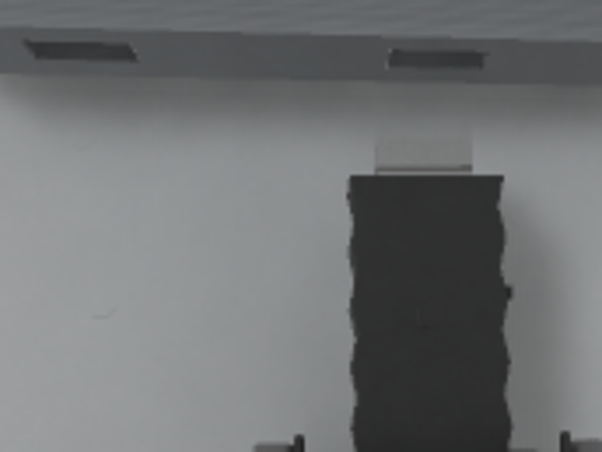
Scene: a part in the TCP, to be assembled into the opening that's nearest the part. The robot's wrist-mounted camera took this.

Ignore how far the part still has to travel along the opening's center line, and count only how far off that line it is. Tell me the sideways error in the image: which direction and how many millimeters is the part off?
Left, 2.3 mm
